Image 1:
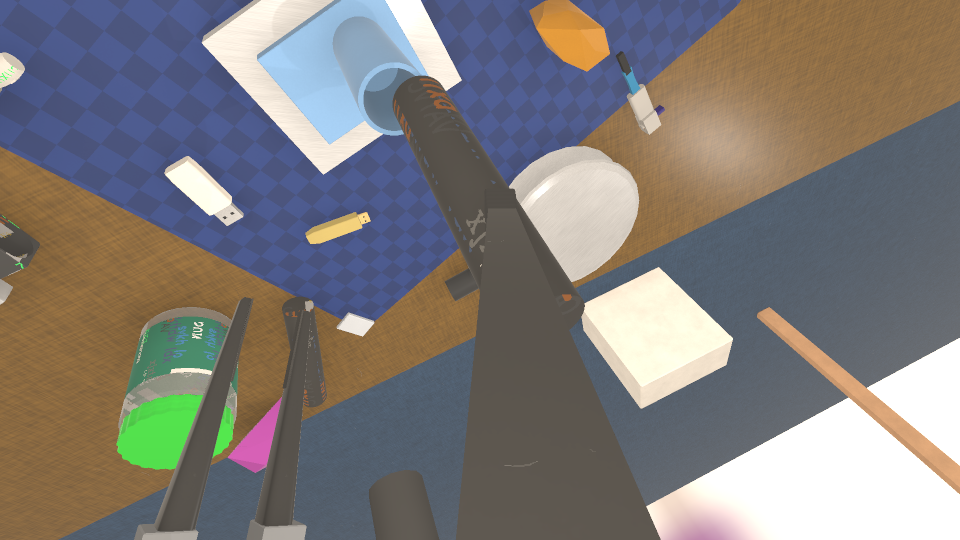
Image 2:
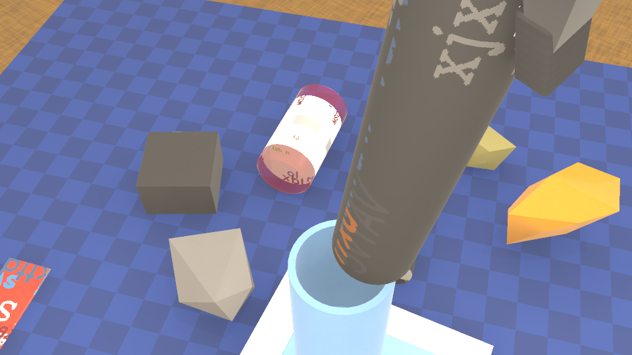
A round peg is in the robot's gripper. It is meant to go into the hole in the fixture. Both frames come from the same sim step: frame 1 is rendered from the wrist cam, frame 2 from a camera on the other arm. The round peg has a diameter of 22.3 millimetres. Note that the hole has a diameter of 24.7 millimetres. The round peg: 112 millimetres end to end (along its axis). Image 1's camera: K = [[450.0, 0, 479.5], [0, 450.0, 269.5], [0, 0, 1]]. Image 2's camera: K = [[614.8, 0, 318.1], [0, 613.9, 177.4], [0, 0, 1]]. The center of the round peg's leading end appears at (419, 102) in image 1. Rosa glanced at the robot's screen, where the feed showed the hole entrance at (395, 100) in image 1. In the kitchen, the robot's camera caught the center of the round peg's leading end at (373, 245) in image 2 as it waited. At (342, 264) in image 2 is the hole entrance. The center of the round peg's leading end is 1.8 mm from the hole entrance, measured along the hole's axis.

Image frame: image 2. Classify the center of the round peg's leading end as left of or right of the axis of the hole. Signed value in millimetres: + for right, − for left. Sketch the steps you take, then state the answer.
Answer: Tip at (373, 245), hole at (342, 264)
Gap along the axis ≈ 1.8 mm
Pushed straight in, it lands at (373, 248)
Its miss has a component of 29.5 px right
Scale that way ≈ 3.8 px/mm
Offset = 29.5 / 3.8 = 7.8 mm
Answer: 7.8
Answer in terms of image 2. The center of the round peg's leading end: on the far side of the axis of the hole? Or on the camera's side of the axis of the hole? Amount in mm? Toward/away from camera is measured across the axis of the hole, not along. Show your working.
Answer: Image 2: tip at (373, 245), hole at (342, 264)
Image 1: tip at (419, 102), hole at (395, 100)
Let g be the gap along the axis, d the offset away from image 2's camera, and s the offset to the right in image 2
s ≈ 7.8 mm
In image 2 it looks 5.5 mm out along the axis: 0.51 g + 0.86 d - 0.04 s = 5.5
In image 1 it looks 5.7 mm out along the axis: 0.38 g - 0.31 d + 0.87 s = 5.7
Solving: g = 1.8 mm, d = 5.7 mm
Answer: 5.7 mm to the far side
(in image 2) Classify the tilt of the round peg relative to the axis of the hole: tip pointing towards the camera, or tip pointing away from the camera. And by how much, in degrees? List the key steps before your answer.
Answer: Tip at (373, 245)
50 mm back along its center line: (417, 133)
If it were straight, that would be at (390, 111)
The difference has a component of 17.6 px towards the camera
At about 3.66 px/mm, that's 17.6 / 3.66 = 4.8 mm
Its rear end leans asin(4.8 / 50) = 6° that way, so its tip points away from the camera
Answer: 6 degrees away
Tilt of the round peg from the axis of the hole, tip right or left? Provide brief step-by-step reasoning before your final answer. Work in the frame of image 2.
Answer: Tip at (373, 245)
50 mm back along its center line: (417, 133)
If it were straight, that would be at (390, 111)
The difference has a component of 28.9 px right
At about 5.09 px/mm, that's 28.9 / 5.09 = 5.7 mm
Its rear end leans asin(5.7 / 50) = 7° that way, so its tip points left
Answer: left
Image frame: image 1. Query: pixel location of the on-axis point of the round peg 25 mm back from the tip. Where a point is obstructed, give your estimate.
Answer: (439, 136)
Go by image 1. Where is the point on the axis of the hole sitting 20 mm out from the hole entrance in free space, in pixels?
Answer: (407, 119)
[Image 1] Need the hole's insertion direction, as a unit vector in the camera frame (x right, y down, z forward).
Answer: [-0.35, -0.61, 0.71]
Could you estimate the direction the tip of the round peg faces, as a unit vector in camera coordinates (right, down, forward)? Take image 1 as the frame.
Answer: [-0.36, -0.72, 0.60]
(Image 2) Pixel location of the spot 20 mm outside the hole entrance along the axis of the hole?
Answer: (344, 221)
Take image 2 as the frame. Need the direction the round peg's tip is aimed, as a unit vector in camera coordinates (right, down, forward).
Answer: [-0.10, 0.53, 0.84]
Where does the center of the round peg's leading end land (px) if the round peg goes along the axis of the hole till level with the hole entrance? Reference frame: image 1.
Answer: (418, 101)
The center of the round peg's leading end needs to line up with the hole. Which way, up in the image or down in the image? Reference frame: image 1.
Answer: up
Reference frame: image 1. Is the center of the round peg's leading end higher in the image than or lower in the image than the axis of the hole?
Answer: lower
